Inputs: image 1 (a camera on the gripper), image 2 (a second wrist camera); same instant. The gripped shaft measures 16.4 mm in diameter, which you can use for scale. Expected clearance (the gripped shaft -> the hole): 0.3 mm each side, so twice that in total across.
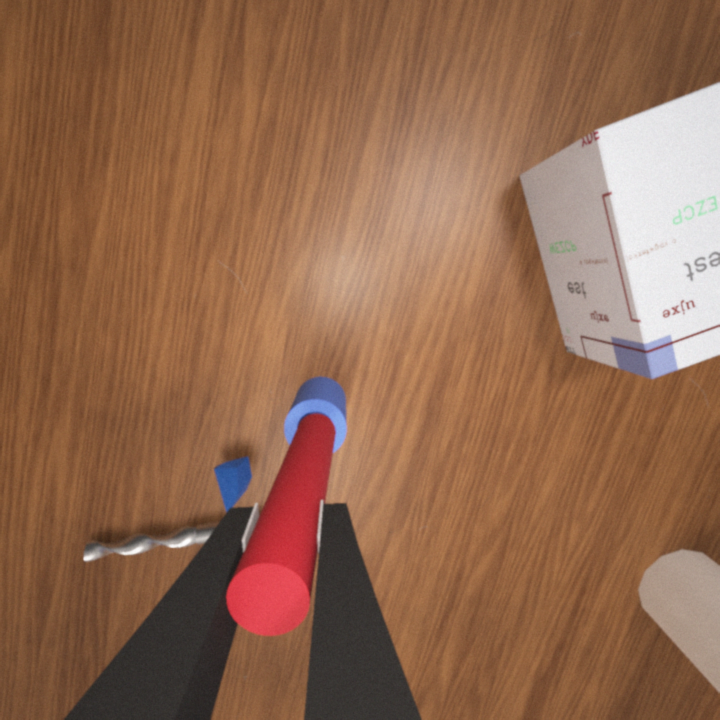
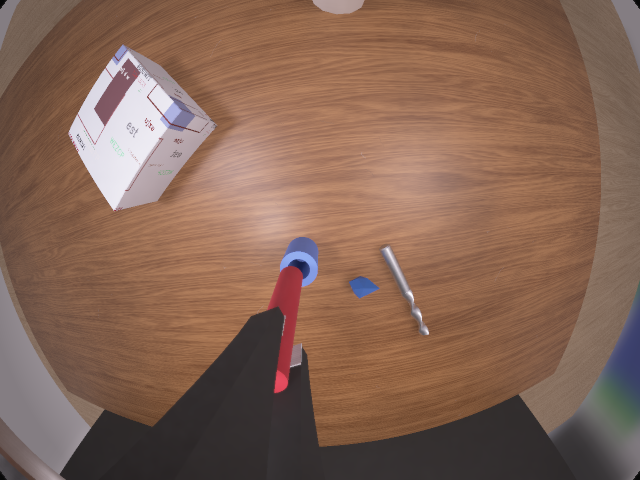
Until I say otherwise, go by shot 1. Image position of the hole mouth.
[315, 429]
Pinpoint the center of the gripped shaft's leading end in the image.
[316, 432]
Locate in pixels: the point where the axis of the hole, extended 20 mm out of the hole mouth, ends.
[312, 447]
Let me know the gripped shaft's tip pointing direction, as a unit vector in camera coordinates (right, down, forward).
[0.00, -0.18, 0.98]
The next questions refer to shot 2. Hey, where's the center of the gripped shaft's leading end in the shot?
[291, 276]
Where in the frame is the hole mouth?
[298, 269]
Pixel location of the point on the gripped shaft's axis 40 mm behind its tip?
[283, 308]
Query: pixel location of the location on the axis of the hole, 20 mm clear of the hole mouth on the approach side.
[296, 280]
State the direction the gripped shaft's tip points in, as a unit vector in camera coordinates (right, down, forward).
[0.00, -0.29, 0.96]
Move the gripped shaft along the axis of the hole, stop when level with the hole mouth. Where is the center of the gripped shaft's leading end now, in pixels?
[293, 269]
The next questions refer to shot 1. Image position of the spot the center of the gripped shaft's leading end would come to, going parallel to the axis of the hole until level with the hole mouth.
[318, 421]
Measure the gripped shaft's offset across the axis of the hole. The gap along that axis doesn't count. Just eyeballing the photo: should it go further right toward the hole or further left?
It should go further left.
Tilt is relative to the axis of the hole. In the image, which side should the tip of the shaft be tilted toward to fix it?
Left
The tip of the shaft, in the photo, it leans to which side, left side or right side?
right
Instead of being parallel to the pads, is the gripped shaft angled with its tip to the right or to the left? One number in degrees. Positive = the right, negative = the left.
+2
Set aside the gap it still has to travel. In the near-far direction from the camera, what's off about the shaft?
It's too near the camera.
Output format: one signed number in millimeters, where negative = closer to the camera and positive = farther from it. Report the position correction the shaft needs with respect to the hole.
4.0
